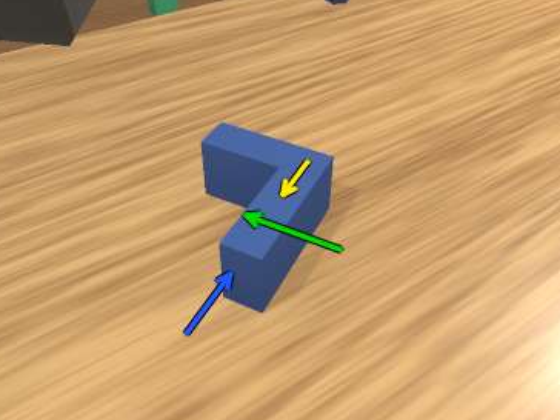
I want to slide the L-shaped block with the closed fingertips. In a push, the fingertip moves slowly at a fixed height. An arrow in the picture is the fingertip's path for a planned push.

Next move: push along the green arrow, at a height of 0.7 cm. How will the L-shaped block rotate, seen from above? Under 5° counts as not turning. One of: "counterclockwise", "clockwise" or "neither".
clockwise
